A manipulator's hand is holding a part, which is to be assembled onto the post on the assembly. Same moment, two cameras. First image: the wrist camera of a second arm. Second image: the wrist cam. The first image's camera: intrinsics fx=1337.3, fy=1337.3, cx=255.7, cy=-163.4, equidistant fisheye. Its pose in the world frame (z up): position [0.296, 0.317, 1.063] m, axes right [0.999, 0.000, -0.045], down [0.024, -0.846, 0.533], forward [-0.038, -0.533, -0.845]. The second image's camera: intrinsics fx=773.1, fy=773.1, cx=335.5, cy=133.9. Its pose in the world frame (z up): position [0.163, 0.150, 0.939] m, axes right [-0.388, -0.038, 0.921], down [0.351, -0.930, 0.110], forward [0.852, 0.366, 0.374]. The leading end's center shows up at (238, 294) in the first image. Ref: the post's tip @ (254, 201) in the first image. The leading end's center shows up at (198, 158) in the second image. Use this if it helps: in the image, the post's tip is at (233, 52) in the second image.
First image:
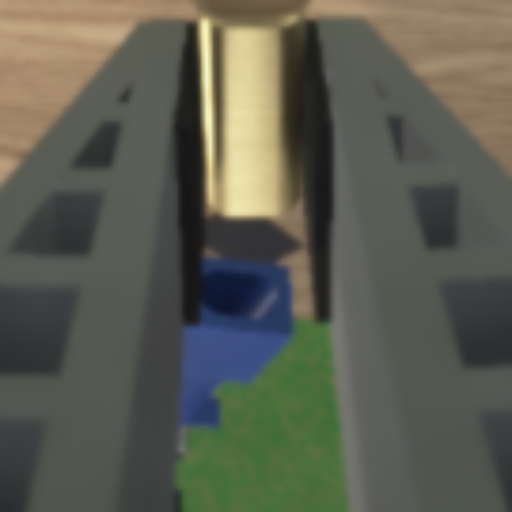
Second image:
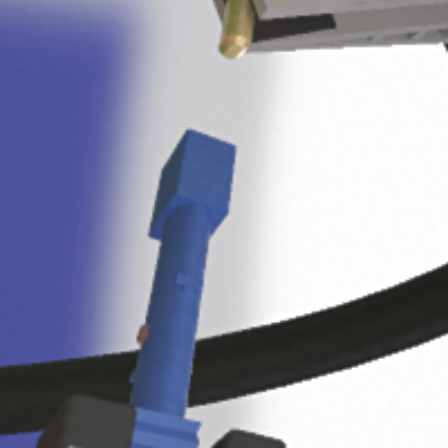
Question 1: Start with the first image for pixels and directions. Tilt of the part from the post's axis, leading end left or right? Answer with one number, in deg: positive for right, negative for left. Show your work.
Leading end at (238, 294)
20 mm back along its center line: (187, 359)
If it were straight, that would be at (241, 371)
The difference has a component of 53.8 px left
At about 8.05 px/mm, that's 53.8 / 8.05 = 6.7 mm
Its back end leans asin(6.7 / 20) = 20° that way, so its leading end points right
Answer: 20
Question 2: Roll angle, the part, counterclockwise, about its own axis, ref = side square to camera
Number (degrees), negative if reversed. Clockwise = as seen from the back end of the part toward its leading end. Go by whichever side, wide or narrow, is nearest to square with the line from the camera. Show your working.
Across its leading end, its midline runs from (182, 287) to (293, 300)
Square to the camera, that would run from (192, 259) to (285, 329)
So it's rolled about 35° clockwise
Answer: -35
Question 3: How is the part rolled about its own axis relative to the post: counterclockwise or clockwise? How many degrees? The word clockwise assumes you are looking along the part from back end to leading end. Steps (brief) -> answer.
Across its leading end, its midline runs from (182, 287) to (293, 300)
Matched to the post, that would run from (182, 285) to (293, 302)
So it's rolled about 2° clockwise
Answer: clockwise, 2 deg
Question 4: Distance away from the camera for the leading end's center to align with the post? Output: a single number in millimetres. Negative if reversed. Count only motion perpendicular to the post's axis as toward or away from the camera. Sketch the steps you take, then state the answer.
The first image: leading end at (238, 294), post at (254, 201)
The second image: leading end at (198, 158), post at (233, 52)
Let g be the gap along the axis, d the offset away from the first image's camera, and s the offset to the right in the first image
s ≈ -1.9 mm
In the first image it looks 10.5 mm out along the axis: 0.55 g - 0.83 d - 0.01 s = 10.5
In the second image it looks 19.4 mm out along the axis: 0.87 g - 0.13 d + 0.48 s = 19.4
Solving: g = 23.8 mm, d = 3.2 mm
Answer: -3.2
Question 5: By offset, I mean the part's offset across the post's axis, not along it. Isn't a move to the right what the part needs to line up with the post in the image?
Yes
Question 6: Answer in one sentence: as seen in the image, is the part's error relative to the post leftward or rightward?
Its error is leftward.
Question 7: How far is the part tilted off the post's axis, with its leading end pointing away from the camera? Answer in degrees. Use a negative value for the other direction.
-4
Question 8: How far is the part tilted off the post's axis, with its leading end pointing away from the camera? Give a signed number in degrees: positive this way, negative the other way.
-4
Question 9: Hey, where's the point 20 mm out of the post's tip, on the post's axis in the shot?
(255, 301)
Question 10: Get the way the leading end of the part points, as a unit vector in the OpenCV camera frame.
[0.33, -0.68, -0.66]
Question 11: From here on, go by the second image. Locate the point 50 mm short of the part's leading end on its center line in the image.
(151, 440)
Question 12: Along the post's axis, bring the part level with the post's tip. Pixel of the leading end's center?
(220, 42)
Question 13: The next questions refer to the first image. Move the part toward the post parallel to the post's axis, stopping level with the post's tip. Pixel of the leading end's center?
(234, 175)
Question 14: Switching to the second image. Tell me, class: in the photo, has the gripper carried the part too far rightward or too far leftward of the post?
It has carried it too far leftward.
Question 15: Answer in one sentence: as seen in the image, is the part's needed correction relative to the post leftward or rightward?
Its needed correction is rightward.
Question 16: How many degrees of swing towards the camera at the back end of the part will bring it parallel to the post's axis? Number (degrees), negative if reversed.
-20
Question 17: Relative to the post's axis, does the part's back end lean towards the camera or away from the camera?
towards
